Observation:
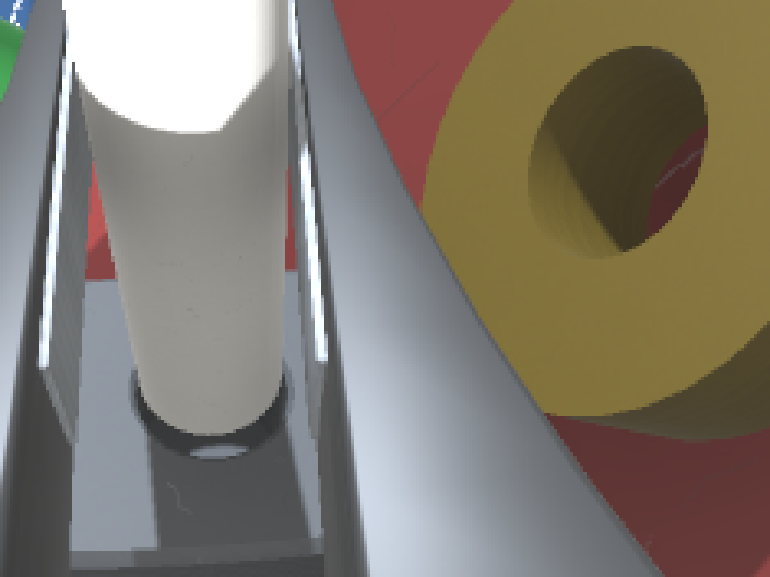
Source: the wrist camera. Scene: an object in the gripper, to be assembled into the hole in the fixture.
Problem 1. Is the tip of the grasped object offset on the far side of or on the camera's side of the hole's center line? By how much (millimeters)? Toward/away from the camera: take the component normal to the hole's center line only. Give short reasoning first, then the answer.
Tip at [210, 371], hole at [211, 389]
Gap along the axis ≈ 7.2 mm
Pushed straight in, it lands at [207, 400]
Its miss has a component of 11.1 px towards the camera
Scale that way ≈ 6.98 px/mm
Offset = 11.1 / 6.98 = 1.6 mm
Answer: 1.6 mm to the camera's side
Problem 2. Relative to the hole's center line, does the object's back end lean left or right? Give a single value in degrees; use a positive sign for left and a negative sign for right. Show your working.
Tip at [210, 371]
50 mm back along its center line: [187, 115]
If it were straight, that would be at [233, 70]
The difference has a component of 42.0 px left
At about 12.21 px/mm, that's 42.0 / 12.21 = 3.4 mm
Its back end leans asin(3.4 / 50) = 4° that way, so its tip points right
Answer: 4
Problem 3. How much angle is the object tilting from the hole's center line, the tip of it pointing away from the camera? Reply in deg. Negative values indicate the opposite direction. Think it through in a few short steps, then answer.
If it were straight, the object would be seen about 30° from end-on
It's seen about 25° from end-on
Its back end leans 30 - 25 = 5° towards the camera, so its tip points away from the camera
Answer: 5
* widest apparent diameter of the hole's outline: 153 px
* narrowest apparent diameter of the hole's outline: 126 px
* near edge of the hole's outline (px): [206, 455]
